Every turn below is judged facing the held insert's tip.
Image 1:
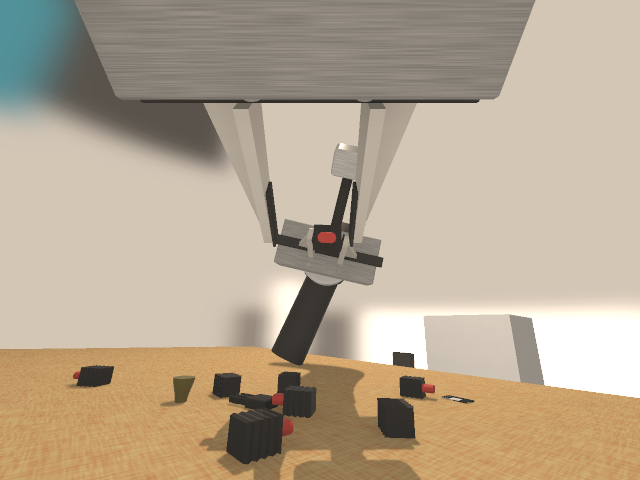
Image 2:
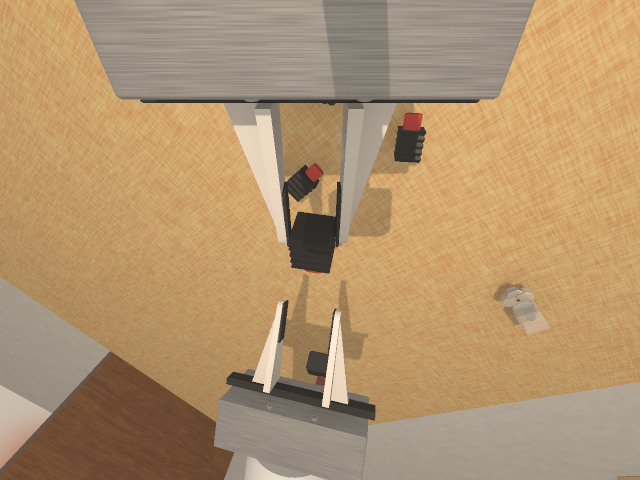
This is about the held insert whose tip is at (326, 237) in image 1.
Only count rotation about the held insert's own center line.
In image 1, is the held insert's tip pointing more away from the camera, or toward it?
Toward
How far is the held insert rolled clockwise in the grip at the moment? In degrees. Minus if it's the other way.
-11
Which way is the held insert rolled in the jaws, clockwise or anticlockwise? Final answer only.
Anticlockwise
